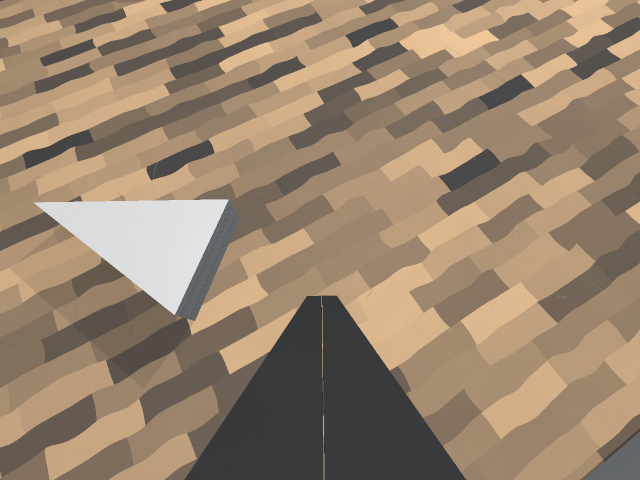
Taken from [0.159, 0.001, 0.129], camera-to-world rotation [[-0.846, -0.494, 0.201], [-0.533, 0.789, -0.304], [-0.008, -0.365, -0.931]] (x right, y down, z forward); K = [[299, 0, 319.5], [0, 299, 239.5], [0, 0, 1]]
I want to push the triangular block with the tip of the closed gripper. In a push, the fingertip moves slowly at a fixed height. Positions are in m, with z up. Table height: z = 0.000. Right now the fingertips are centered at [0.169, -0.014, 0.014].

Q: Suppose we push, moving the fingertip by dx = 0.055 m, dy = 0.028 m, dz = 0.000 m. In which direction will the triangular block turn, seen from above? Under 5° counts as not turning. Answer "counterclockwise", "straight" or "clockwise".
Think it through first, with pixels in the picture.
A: The push goes from [322, 305] to [163, 291].
In the picture, it goes mostly left.
The center of mass is at [156, 243]. Projected to the push's height, it's at [150, 239].
The push's line passes below the center of mass.
Pushing left, below the center of mass, turns it clockwise.
Answer: clockwise
